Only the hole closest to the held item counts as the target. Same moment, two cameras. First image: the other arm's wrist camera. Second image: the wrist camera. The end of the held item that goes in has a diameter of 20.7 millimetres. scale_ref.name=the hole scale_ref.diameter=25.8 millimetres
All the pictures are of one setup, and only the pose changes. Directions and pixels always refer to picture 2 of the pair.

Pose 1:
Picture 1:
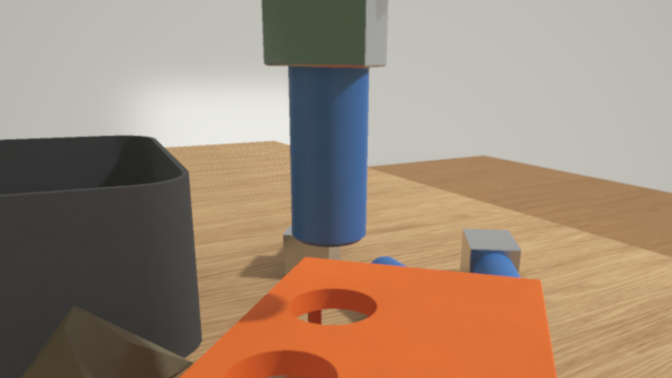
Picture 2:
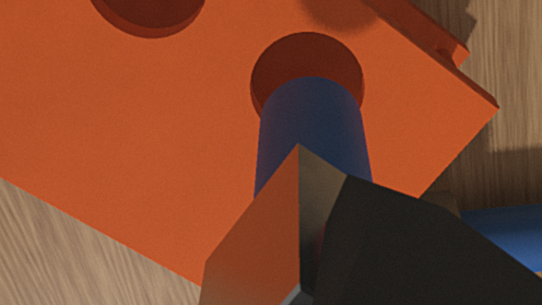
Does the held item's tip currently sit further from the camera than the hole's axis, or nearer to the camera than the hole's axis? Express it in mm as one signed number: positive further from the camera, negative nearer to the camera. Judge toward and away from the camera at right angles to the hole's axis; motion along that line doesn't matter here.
-1.0
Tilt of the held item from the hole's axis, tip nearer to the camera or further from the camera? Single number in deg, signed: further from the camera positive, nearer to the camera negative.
0
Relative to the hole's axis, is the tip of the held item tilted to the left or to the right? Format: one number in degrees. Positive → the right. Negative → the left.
0
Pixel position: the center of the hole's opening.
(307, 89)
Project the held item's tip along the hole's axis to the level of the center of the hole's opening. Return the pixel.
(308, 84)

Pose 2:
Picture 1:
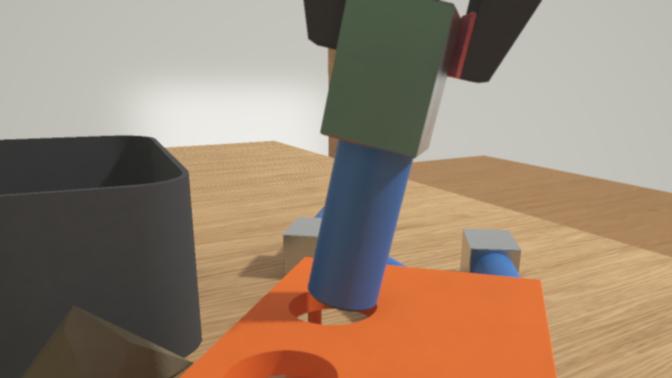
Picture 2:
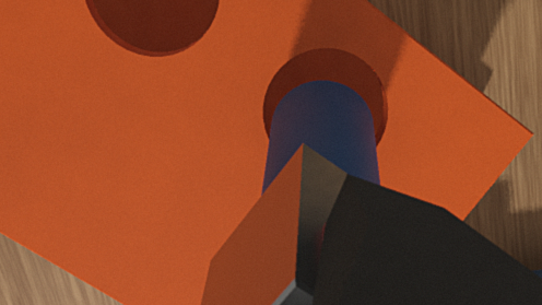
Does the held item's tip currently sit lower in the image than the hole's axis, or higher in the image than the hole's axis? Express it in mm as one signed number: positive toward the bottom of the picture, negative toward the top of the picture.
2.3
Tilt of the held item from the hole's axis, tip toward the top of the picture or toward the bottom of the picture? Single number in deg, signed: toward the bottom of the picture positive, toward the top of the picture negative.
-11
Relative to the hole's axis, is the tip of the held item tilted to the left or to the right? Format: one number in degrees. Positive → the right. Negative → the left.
4
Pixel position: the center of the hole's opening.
(325, 113)
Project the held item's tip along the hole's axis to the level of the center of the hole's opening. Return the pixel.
(321, 124)

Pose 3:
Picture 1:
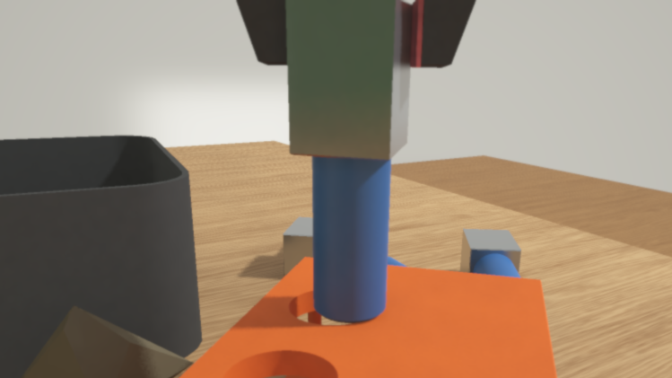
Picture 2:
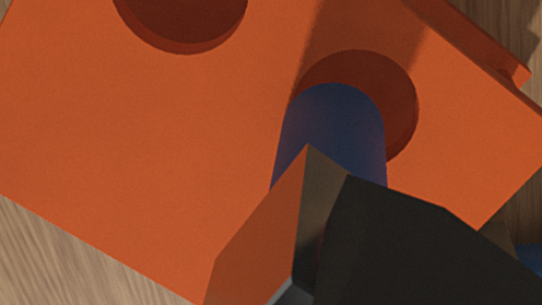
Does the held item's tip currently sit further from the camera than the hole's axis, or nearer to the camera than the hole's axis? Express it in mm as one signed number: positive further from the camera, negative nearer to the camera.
3.2
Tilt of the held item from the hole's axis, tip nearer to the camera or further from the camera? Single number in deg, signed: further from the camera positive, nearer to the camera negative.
1
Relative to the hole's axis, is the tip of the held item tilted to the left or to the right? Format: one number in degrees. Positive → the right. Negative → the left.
2
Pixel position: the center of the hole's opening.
(355, 113)
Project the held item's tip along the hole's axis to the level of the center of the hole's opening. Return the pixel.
(332, 128)

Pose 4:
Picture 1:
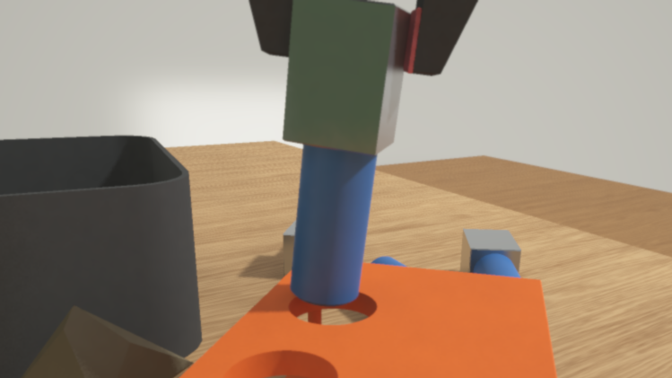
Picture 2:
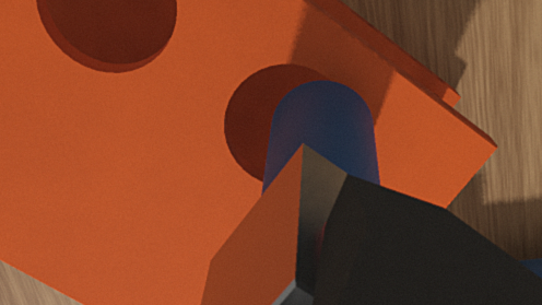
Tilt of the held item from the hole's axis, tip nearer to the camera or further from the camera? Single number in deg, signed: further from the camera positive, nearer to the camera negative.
-5
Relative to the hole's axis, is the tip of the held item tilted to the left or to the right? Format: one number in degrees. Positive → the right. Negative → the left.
4
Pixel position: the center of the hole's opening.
(287, 127)
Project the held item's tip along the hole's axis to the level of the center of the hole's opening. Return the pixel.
(322, 125)
